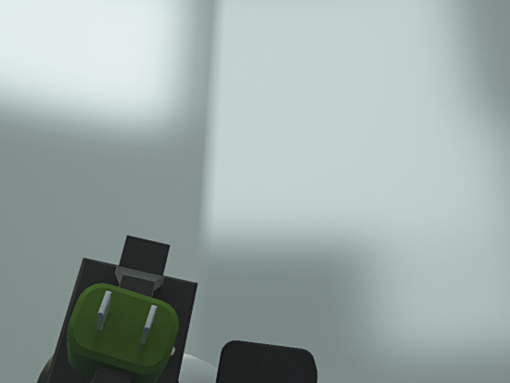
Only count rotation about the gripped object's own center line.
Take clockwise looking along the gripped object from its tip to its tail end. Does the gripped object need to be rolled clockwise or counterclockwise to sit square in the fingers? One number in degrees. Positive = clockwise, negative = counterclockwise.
-4.9
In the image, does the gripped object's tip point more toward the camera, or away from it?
toward
